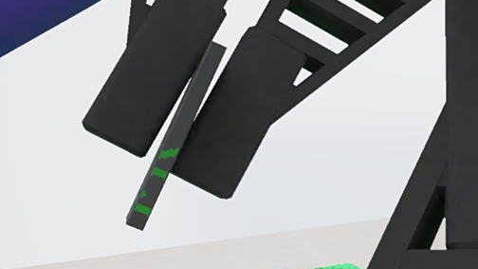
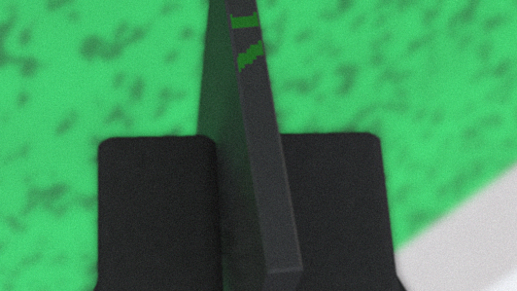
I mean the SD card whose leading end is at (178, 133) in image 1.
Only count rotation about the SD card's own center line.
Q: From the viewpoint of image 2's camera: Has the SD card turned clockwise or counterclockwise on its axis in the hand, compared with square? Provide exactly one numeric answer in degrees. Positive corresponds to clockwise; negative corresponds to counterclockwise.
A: -5
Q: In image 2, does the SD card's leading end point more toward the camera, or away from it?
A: Toward
